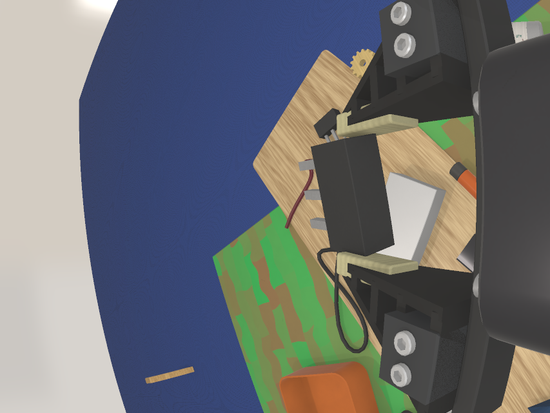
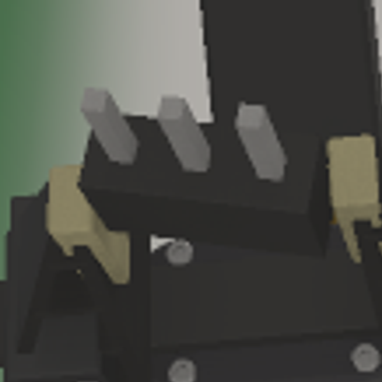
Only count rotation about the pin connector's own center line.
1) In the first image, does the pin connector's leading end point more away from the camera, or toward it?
Away
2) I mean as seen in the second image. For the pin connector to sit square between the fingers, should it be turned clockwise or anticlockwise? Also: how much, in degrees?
Anticlockwise, 13 degrees
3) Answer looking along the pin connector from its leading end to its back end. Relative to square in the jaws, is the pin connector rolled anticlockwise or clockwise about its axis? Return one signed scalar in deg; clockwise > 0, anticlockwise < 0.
13
